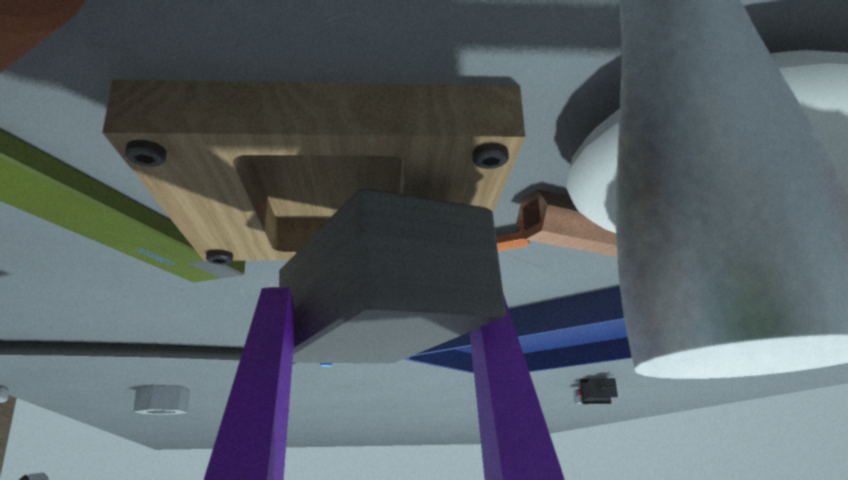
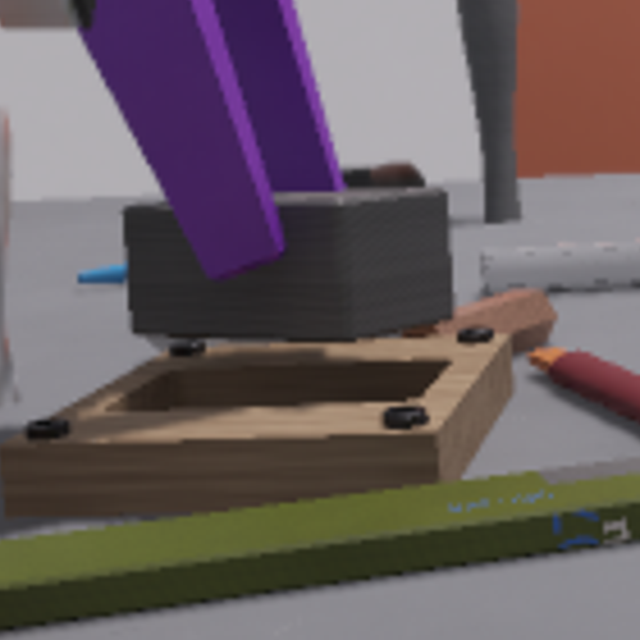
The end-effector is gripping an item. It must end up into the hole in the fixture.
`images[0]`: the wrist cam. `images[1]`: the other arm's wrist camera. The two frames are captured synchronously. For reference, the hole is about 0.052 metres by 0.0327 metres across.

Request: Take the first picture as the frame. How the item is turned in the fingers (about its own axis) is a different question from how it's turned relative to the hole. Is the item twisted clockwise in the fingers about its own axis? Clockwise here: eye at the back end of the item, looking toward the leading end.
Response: yes
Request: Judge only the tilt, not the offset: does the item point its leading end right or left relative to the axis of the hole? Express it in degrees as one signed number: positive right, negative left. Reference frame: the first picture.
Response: -3
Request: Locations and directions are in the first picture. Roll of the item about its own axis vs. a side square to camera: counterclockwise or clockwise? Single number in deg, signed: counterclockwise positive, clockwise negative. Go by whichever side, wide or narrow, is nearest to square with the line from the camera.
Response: -26
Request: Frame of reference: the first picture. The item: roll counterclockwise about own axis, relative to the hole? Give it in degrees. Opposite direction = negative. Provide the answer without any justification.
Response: -25
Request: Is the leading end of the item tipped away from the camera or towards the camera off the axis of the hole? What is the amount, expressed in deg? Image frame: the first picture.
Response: 0°
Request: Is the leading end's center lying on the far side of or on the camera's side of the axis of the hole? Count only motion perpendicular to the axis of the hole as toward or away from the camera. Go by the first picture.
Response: camera's side
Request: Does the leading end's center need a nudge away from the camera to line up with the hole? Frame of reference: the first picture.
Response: yes
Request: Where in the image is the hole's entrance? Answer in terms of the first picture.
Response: (329, 212)
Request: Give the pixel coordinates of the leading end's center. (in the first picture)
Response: (376, 241)
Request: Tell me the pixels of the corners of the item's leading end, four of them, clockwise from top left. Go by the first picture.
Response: (360, 187), (491, 208), (387, 278), (280, 269)
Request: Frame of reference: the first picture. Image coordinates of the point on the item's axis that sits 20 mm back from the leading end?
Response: (381, 330)
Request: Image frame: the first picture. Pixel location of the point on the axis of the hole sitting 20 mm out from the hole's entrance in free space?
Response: (326, 297)
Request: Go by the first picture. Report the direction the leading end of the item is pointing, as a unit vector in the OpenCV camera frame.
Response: [-0.08, -0.93, 0.35]
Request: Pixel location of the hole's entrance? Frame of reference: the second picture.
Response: (283, 384)
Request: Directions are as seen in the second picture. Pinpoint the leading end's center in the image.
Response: (291, 328)
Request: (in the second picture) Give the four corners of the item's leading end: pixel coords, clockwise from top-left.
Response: (132, 335), (245, 314), (453, 320), (346, 344)
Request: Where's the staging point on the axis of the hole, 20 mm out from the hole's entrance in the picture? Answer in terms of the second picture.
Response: (272, 264)
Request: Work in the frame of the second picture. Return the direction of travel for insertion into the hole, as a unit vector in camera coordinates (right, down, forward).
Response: [0.08, 0.99, 0.11]
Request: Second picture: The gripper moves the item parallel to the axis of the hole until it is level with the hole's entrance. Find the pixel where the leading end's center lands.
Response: (295, 371)
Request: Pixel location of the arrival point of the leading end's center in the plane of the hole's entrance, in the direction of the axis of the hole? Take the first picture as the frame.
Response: (376, 210)
